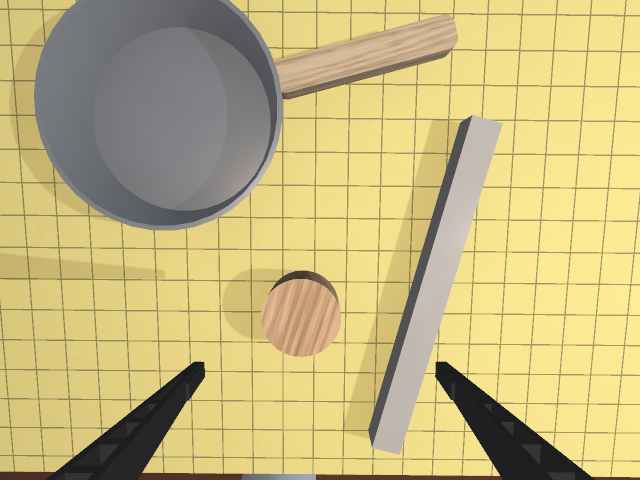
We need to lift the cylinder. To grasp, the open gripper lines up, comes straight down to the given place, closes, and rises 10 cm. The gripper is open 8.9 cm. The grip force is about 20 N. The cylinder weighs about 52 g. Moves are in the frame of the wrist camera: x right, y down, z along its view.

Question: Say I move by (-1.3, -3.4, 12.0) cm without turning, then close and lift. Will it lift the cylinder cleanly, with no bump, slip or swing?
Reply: No.

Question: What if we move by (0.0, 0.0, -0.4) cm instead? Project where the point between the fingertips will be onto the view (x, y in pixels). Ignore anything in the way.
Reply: (320, 372)

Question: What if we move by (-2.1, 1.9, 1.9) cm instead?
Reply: (272, 395)

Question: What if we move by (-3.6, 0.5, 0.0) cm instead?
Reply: (225, 382)
